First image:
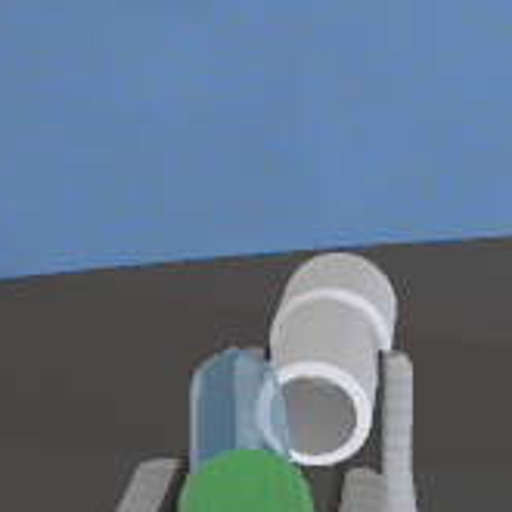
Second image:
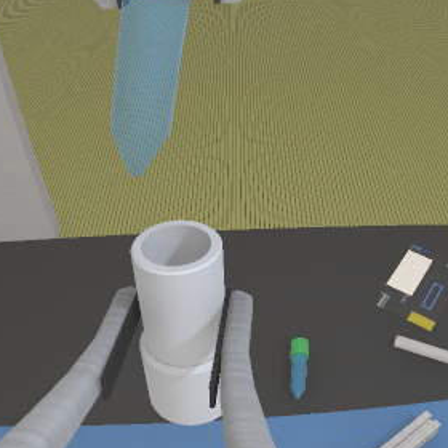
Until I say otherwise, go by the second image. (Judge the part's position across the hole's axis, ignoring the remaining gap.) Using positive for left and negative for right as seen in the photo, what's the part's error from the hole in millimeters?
+5.8 mm

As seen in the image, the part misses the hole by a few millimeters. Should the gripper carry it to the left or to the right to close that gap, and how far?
To the right, 5.8 mm

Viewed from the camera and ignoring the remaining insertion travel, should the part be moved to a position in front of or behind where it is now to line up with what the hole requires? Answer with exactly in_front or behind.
in_front

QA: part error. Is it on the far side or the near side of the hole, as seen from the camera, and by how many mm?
Far side, 14.2 mm

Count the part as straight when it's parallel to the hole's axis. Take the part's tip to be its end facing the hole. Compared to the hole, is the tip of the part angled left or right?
Left.

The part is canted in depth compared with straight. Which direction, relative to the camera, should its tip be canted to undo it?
Toward the camera

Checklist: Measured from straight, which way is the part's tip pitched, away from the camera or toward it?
The tip is pitched 3° away from the camera.
